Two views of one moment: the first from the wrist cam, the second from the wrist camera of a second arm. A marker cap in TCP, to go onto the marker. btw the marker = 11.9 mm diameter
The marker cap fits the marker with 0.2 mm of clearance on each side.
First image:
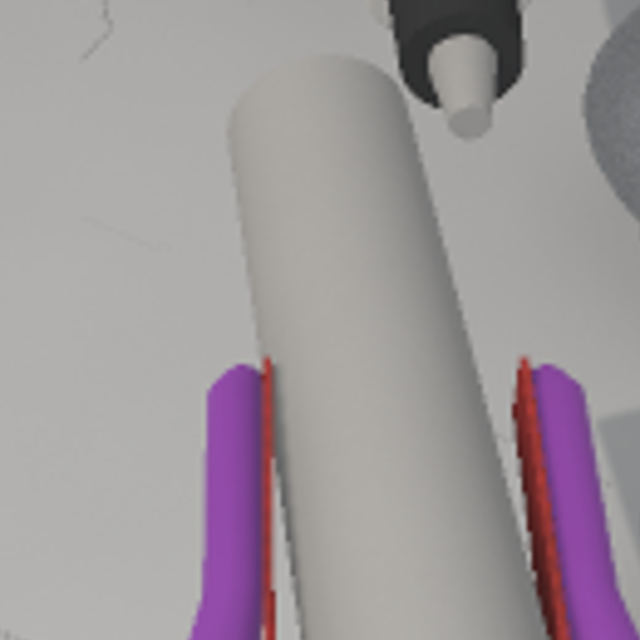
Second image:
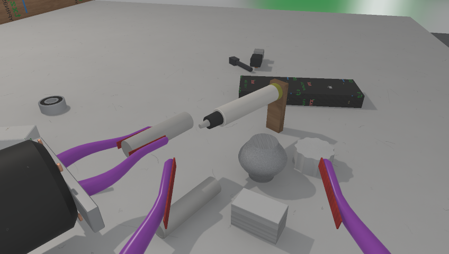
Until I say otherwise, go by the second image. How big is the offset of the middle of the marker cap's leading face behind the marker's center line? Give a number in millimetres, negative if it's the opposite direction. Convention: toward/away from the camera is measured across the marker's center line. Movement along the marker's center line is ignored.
9.4
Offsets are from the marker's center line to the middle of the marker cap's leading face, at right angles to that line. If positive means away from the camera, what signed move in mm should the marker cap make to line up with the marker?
-9.4 mm
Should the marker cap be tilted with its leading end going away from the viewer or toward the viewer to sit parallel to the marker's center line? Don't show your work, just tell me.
toward
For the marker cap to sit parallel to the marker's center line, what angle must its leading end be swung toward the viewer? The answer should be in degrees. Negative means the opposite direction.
5
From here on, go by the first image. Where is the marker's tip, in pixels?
(470, 123)
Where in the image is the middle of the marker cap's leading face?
(318, 125)
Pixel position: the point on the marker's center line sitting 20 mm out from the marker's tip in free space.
(494, 295)
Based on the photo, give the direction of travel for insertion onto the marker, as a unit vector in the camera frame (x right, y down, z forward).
[0.00, -0.66, 0.75]
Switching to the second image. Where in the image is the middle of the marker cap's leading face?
(187, 120)
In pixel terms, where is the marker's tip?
(199, 126)
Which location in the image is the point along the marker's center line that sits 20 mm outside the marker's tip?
(179, 136)
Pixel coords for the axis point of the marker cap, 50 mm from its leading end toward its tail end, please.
(135, 146)
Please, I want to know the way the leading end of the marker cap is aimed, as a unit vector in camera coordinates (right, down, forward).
[0.65, -0.39, 0.66]
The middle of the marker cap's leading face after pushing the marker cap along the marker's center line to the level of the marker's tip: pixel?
(189, 119)
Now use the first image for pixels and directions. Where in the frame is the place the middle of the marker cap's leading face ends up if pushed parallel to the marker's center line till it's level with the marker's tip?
(317, 105)
